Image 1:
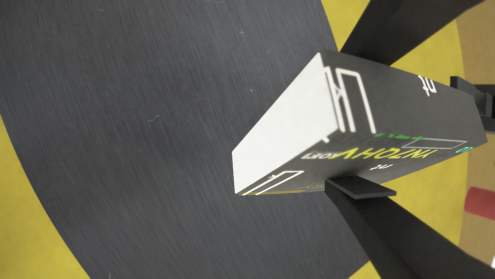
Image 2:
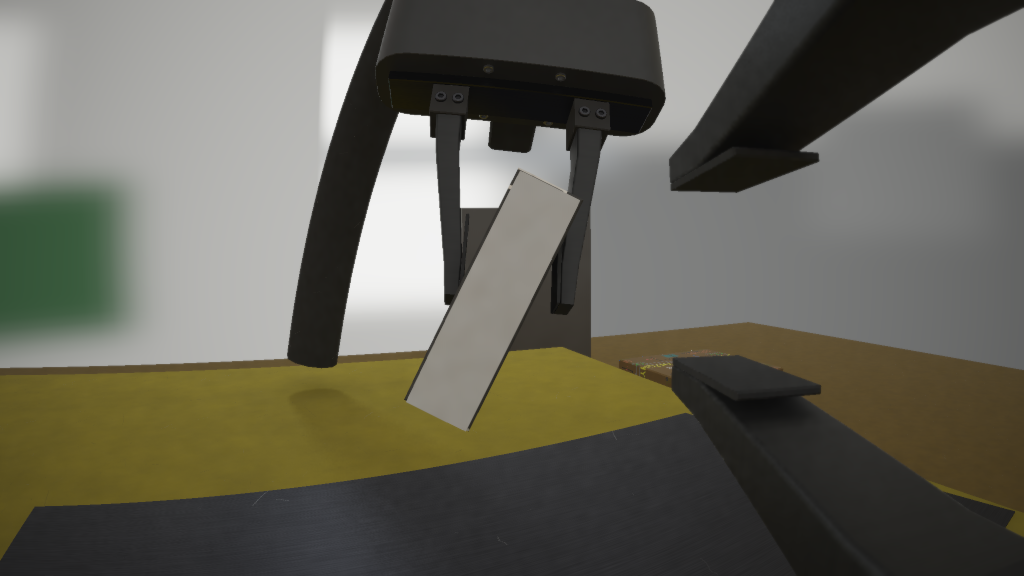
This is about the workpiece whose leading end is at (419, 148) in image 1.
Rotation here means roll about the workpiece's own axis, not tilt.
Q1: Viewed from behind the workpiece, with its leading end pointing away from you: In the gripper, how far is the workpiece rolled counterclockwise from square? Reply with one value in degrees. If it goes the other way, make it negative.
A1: 21
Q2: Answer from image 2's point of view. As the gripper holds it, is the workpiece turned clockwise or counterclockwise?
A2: Clockwise
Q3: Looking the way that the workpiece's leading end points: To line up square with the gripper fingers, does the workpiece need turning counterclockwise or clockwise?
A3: Clockwise
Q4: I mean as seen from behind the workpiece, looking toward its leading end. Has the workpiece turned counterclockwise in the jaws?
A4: Yes
